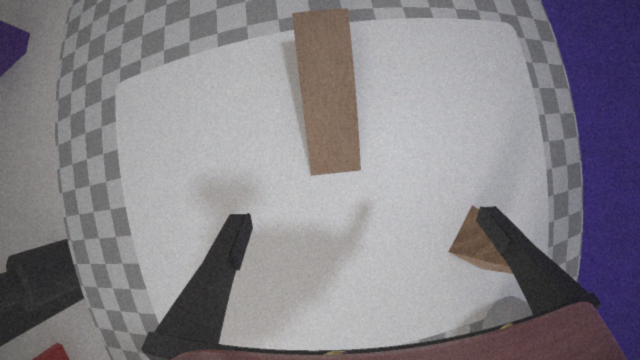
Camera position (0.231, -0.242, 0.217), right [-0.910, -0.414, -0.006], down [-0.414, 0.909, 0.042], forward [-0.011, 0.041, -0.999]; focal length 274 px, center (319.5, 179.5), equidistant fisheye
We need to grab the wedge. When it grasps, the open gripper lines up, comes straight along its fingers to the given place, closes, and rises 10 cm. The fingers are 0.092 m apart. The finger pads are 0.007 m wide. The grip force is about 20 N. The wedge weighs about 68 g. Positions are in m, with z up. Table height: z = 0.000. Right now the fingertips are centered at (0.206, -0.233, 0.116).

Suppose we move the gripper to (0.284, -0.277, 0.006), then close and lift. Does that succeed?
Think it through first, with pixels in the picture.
Open fingertips: (224, 105) and (337, 100)
Their height above the table: 0.006 m
Way in: a finger hits the wedge at (339, 109).
Answer: No
